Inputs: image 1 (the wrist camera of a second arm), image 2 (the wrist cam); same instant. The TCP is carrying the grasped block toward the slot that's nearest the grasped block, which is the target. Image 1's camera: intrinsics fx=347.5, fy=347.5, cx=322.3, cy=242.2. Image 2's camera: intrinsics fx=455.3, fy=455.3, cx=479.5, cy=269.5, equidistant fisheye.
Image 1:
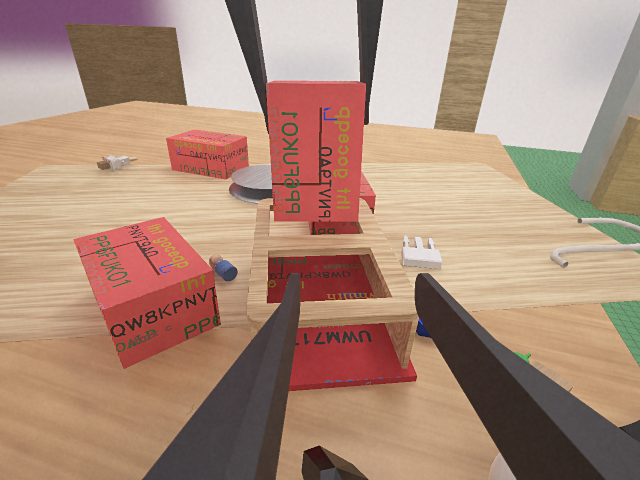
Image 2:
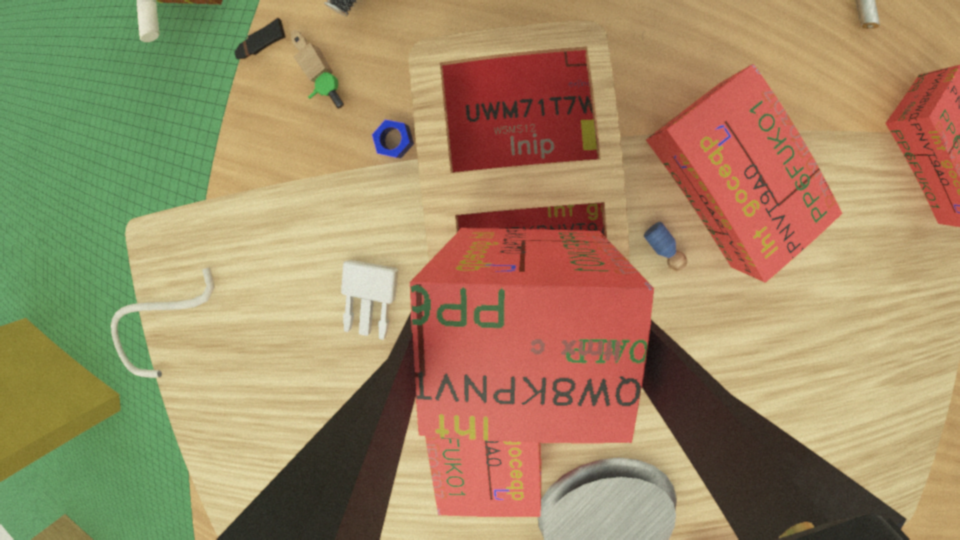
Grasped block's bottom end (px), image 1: [316, 210]
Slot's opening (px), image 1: [313, 218]
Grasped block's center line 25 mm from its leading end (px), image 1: [316, 177]
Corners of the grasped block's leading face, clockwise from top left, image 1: [280, 200], [352, 200], [358, 221], [274, 221]
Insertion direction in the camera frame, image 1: [-0.04, 0.86, 0.51]
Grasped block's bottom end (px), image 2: [529, 279]
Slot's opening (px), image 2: [534, 266]
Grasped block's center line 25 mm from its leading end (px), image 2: [529, 296]
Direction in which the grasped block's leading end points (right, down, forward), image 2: [0.10, -0.24, 0.97]
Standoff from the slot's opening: 4.2 mm
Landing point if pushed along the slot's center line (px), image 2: [529, 277]
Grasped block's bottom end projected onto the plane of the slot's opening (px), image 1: [316, 215]

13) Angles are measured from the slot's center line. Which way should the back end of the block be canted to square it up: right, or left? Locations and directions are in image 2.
It should be canted left.

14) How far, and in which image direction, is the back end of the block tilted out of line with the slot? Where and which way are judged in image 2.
2° to the right

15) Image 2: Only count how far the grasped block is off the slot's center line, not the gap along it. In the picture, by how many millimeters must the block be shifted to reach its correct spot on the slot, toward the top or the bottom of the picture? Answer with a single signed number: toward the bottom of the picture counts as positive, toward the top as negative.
-5.4 mm

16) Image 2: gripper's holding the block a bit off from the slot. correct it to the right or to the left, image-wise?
to the right

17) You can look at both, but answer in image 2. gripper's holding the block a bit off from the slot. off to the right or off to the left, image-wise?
to the left

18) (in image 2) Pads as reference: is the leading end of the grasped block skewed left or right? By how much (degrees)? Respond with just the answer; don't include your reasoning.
6° right

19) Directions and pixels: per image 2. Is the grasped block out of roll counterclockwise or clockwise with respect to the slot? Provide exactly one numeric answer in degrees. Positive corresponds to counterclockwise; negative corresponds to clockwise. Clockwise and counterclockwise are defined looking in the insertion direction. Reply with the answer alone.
-6

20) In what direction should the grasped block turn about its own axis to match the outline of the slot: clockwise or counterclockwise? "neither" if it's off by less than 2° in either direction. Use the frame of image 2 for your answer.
Counterclockwise

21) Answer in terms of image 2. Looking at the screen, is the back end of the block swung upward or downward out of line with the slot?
downward

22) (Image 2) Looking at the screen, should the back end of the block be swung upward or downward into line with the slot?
upward

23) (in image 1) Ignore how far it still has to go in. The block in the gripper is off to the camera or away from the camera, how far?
Away from the camera, 5.4 mm.

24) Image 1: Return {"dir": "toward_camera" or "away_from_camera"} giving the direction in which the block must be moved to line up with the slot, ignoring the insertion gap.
{"dir": "toward_camera"}

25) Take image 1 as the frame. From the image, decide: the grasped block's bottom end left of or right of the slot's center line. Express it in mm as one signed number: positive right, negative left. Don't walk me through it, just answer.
2.0

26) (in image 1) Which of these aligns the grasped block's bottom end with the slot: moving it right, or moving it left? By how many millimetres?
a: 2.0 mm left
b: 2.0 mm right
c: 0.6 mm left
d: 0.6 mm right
a
